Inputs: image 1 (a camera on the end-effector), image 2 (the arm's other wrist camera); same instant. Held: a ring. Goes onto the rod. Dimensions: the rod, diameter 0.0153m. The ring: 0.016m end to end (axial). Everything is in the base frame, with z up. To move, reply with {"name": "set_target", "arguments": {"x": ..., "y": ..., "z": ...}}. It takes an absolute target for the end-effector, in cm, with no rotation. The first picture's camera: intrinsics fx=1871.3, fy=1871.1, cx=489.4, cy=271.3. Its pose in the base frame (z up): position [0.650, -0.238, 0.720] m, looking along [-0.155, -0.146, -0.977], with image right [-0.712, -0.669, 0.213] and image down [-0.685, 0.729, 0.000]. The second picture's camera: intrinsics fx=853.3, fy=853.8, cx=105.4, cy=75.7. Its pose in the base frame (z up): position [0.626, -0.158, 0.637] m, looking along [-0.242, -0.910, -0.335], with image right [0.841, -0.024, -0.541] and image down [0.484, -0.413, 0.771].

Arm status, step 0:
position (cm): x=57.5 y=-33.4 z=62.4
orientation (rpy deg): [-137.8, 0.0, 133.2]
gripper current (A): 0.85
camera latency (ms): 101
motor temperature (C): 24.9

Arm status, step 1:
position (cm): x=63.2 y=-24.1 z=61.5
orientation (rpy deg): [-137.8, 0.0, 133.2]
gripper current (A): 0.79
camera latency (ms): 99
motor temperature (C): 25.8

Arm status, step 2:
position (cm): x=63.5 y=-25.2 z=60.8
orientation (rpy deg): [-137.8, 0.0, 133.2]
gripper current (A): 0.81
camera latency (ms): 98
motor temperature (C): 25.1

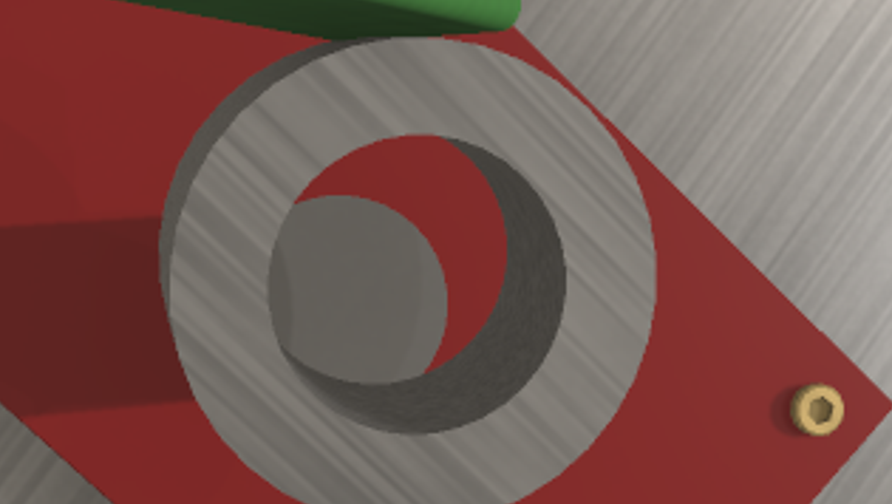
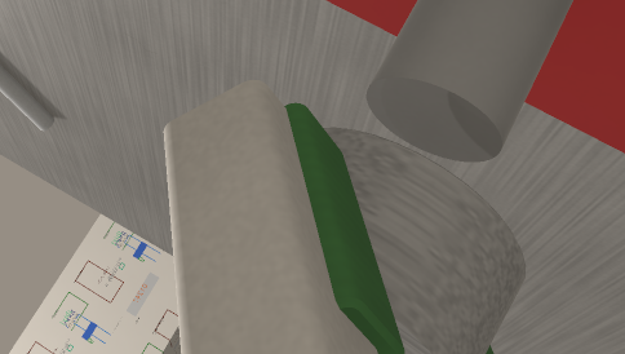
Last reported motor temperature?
25.1 C
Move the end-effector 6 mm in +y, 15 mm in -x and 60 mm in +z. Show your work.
Now at x=63.5 y=-25.2 z=60.8
Move by x=-1.5 y=0.6 z=6.0
x: 63.5 - 1.5 = 62.0
y: -25.2 + 0.6 = -24.6
z: 60.8 + 6.0 = 66.8
Final answer: {"name": "set_target", "arguments": {"x": 62.0, "y": -24.6, "z": 66.8}}
